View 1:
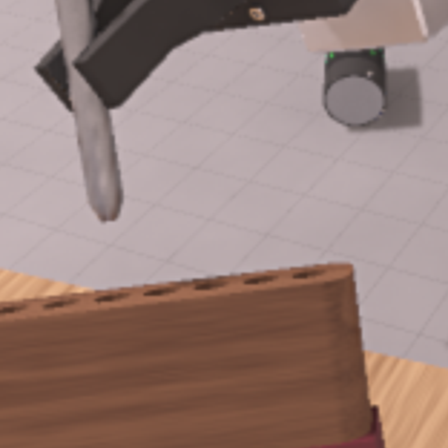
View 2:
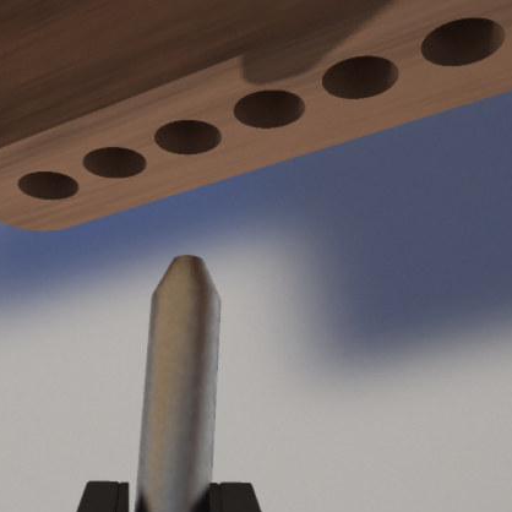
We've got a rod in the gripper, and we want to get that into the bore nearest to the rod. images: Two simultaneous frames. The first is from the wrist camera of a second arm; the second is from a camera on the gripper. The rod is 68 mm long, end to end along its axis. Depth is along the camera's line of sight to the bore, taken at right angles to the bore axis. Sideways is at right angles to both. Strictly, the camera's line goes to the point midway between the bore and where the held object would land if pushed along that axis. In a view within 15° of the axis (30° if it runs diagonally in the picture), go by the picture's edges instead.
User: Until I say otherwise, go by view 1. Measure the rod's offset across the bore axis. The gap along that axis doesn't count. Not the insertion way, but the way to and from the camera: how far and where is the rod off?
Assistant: 1.9 mm too far from the camera

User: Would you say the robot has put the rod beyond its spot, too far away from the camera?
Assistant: Yes

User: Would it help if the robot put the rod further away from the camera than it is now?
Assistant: No

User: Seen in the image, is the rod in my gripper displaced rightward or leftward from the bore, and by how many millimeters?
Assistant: Rightward, 2.3 mm

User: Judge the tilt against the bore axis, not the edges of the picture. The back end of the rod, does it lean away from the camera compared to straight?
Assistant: Yes

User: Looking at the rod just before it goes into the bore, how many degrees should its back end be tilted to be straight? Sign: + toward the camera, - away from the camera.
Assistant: +4°
